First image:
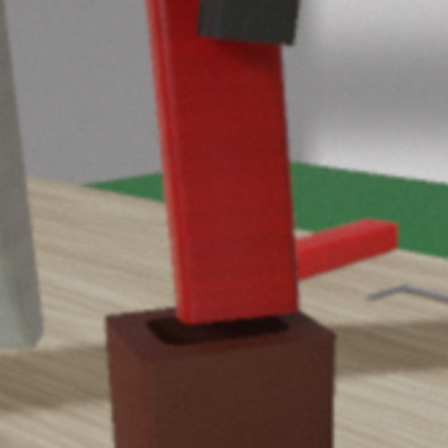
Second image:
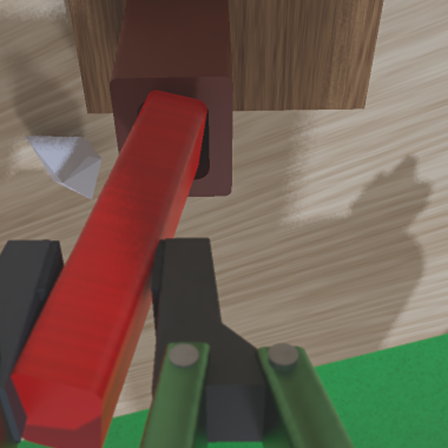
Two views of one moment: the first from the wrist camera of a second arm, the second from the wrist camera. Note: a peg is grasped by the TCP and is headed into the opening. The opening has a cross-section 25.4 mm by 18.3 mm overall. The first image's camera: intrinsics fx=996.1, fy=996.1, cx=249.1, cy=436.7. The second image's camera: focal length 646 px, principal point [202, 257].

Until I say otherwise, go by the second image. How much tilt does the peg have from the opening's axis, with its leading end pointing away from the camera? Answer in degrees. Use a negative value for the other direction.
-1

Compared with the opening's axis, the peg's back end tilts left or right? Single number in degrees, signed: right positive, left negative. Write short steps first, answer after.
Leading end at [173, 132]
50 mm back along its center line: [117, 269]
If it were straight, that would be at [165, 272]
The difference has a component of 47.6 px left
At about 4.93 px/mm, that's 47.6 / 4.93 = 9.7 mm
Its back end leans asin(9.7 / 50) = 11° that way, so its leading end points right
=> -11

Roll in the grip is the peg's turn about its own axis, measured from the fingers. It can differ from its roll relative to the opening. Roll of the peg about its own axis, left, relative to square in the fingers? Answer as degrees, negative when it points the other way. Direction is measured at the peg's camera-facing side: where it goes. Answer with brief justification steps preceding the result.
Across its leading end, its midline runs from [145, 125] to [202, 138]
Square in the fingers, that would run from [145, 129] to [202, 135]
So it's rolled about 9° right
=> -9

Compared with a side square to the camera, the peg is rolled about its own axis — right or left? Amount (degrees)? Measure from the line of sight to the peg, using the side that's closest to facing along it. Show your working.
Across its leading end, its midline runs from [145, 125] to [202, 138]
Square to the camera, that would run from [146, 120] to [201, 143]
So it's rolled about 12° left
=> Left, 12 deg

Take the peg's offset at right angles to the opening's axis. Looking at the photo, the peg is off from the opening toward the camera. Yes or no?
Yes

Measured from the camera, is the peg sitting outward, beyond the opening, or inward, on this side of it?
Inward

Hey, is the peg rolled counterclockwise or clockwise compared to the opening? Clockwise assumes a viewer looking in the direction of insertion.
Clockwise

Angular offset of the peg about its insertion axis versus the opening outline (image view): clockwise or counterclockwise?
clockwise
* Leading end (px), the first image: [237, 313]
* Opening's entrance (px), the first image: [216, 325]
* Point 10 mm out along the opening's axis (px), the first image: [215, 274]
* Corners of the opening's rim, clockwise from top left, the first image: [139, 320], [260, 305], [296, 330], [167, 348]
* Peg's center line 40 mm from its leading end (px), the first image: [219, 95]
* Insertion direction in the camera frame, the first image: [0.01, 0.91, 0.41]
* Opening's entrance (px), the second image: [174, 141]
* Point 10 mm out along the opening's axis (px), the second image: [173, 164]
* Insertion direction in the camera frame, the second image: [0.00, -0.71, 0.71]
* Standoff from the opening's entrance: 1.9 mm
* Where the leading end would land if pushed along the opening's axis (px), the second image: [174, 128]
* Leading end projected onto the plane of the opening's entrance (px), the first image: [237, 322]
